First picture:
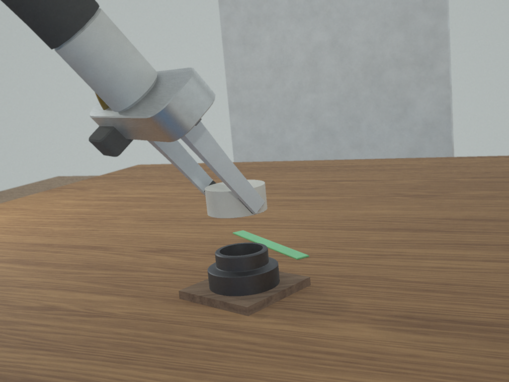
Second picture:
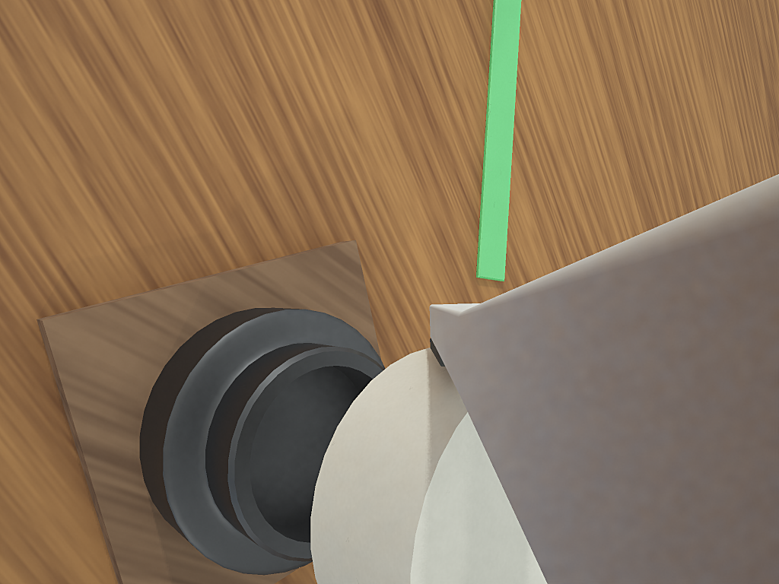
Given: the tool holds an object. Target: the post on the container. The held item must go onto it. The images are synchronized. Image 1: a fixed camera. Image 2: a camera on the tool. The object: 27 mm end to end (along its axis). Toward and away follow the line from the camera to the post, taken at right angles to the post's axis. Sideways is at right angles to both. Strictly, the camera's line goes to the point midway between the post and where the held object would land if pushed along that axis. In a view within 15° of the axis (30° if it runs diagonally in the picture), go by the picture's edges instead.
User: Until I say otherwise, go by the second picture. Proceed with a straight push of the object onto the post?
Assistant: Yes. It's lined up and straight, so slide it straight on.
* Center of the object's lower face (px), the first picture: [237, 211]
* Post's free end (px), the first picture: [241, 249]
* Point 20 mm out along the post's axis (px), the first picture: [239, 230]
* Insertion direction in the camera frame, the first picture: [0.09, 0.98, 0.18]
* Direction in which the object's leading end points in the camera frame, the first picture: [0.09, 0.98, 0.18]
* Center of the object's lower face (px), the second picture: [438, 495]
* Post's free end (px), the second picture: [330, 452]
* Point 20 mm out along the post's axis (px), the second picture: [377, 471]
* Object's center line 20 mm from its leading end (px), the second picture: [515, 525]
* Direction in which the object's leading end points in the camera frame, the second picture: [-0.62, 0.00, 0.78]
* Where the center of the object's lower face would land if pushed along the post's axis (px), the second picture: [330, 452]
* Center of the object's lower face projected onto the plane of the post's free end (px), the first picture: [241, 249]
